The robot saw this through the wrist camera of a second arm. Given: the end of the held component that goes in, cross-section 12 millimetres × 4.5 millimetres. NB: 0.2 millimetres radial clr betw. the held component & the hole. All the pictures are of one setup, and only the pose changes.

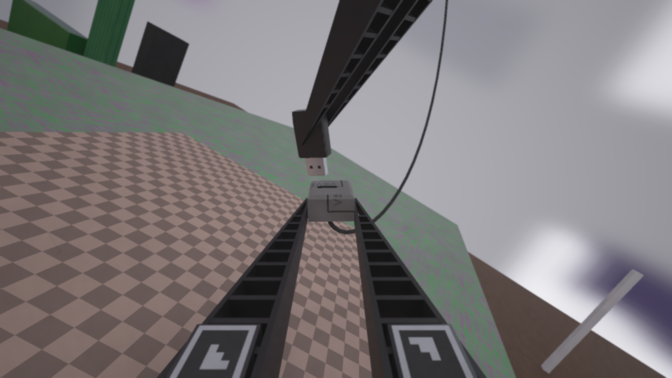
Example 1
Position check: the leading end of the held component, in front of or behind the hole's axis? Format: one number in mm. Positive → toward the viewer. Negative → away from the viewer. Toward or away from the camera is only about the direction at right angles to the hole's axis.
0.1
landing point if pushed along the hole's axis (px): (318, 187)

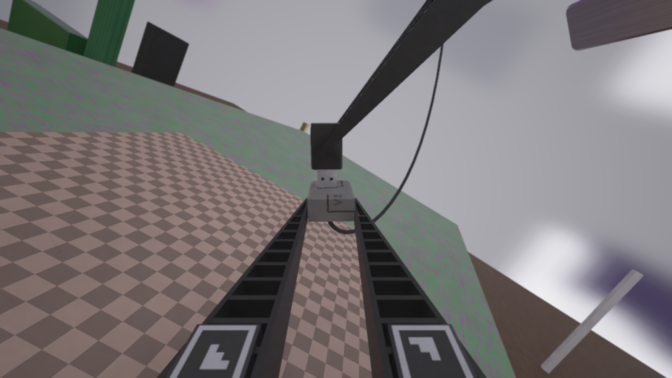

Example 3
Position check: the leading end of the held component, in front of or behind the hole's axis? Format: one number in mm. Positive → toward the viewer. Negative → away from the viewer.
0.1
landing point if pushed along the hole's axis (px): (327, 187)

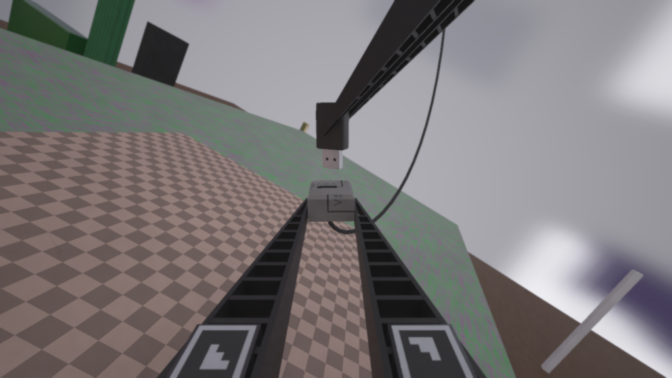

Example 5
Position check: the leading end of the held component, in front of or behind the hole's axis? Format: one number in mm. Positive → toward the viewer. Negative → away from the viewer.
-3.3
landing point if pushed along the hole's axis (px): (332, 185)

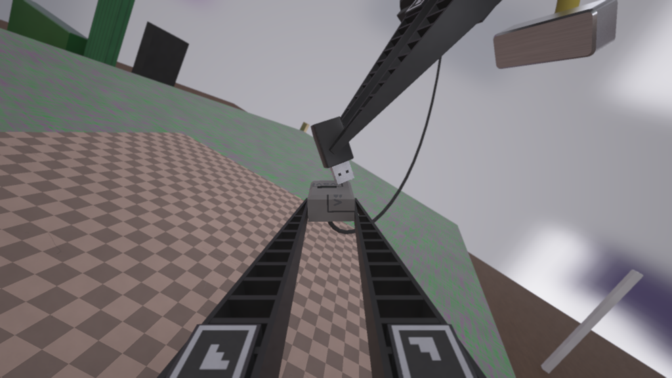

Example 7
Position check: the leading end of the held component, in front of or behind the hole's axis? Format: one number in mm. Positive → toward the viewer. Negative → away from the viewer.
-1.7
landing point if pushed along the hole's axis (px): (345, 186)

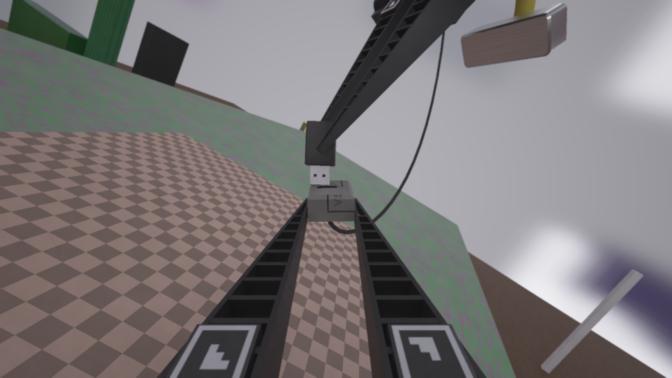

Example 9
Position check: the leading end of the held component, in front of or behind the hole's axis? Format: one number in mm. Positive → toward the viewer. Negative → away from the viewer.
0.5
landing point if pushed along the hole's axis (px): (319, 187)

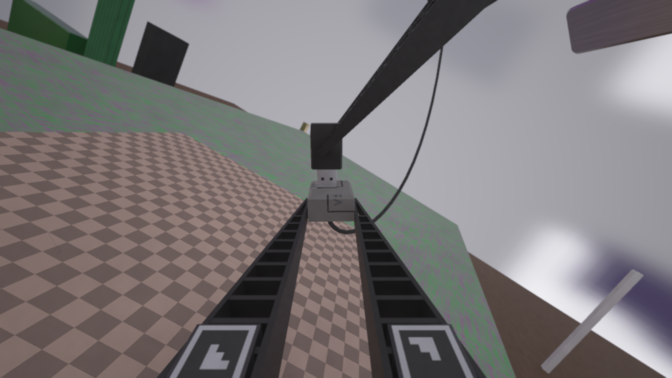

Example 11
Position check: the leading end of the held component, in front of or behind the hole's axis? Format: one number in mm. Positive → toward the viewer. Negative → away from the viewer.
0.0
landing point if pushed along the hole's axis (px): (327, 186)

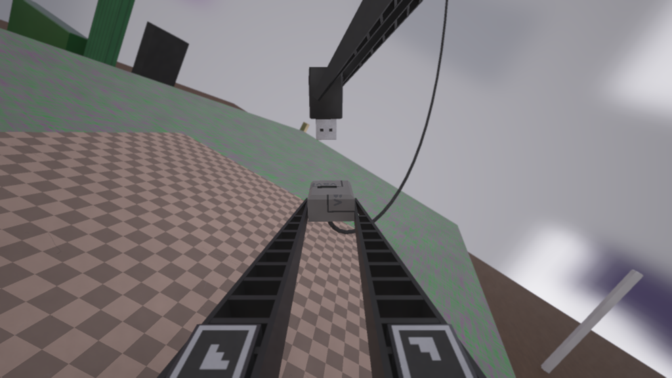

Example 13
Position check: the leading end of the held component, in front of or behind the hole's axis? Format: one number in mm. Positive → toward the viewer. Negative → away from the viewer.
-0.1
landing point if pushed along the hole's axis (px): (327, 186)

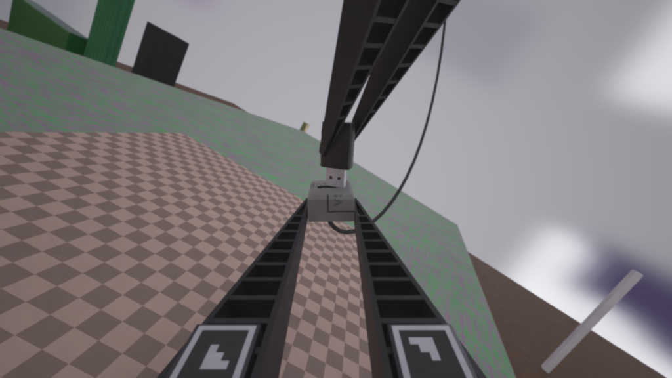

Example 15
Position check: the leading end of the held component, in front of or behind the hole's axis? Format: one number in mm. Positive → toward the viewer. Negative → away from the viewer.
1.0
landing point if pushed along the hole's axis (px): (335, 187)
